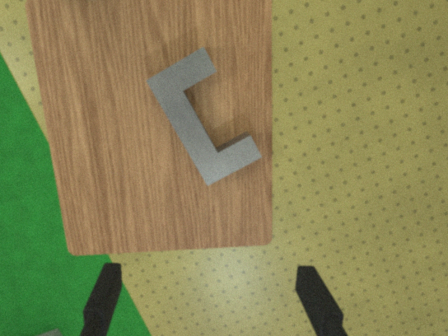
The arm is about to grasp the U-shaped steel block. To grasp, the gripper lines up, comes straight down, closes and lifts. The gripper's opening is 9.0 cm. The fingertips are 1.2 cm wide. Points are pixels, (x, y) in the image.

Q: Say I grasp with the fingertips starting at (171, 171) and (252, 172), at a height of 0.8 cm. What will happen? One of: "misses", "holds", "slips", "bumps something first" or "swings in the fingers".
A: slips
